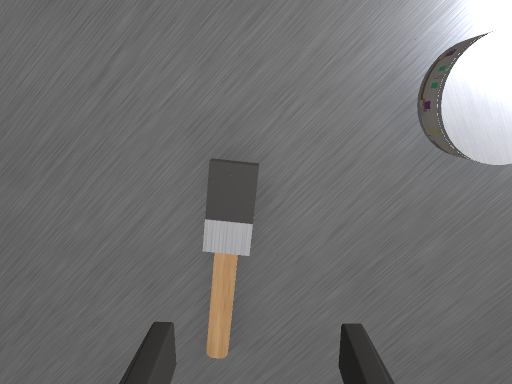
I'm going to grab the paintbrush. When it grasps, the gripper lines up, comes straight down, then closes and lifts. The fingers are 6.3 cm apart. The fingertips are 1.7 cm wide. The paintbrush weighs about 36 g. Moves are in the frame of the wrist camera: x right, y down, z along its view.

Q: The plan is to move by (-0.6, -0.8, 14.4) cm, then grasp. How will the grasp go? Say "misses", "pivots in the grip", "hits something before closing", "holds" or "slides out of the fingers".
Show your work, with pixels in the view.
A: Open fingertips: (209, 255) and (288, 255)
Their height above the table: 0.8 cm
Way in: a finger hits the paintbrush at (207, 246).
Answer: hits something before closing

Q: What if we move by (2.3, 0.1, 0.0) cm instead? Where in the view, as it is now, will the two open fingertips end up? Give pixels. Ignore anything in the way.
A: (234, 345) and (398, 346)

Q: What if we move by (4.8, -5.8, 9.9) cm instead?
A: (281, 192) and (376, 193)
